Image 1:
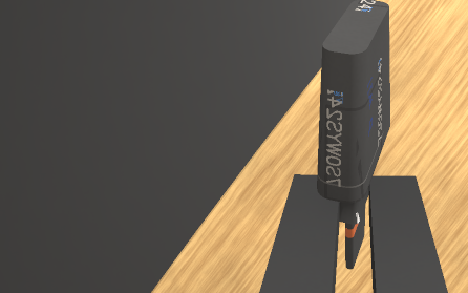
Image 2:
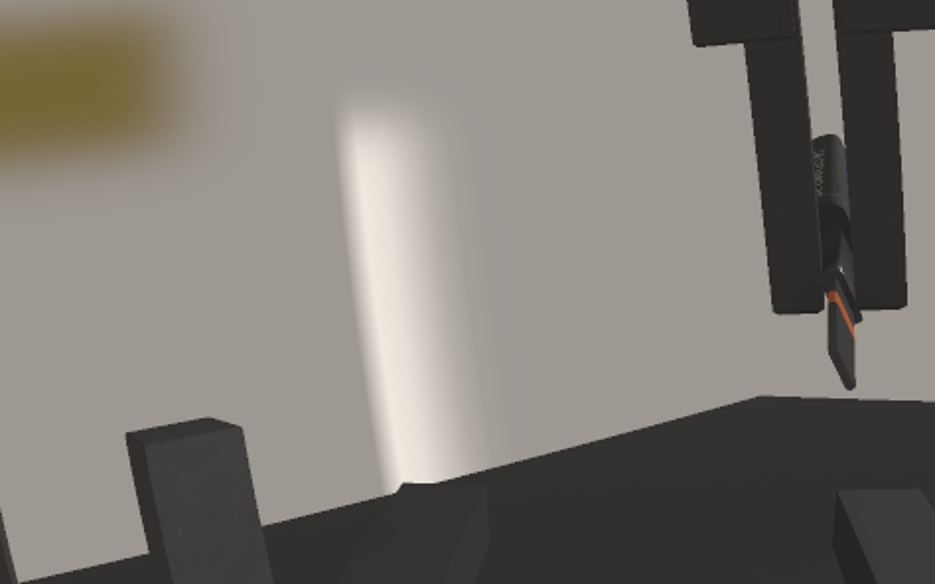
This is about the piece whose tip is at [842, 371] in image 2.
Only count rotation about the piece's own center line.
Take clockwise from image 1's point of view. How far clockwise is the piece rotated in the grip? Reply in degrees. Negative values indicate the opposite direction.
14.8
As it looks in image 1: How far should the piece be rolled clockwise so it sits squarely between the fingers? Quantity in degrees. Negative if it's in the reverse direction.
-14.8
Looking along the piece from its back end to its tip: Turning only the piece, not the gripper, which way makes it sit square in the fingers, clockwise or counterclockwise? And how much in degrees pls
counterclockwise, 14.8 degrees
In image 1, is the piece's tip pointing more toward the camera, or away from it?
away
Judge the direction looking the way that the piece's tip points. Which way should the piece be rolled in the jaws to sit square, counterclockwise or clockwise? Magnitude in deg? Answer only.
counterclockwise, 14.8 degrees
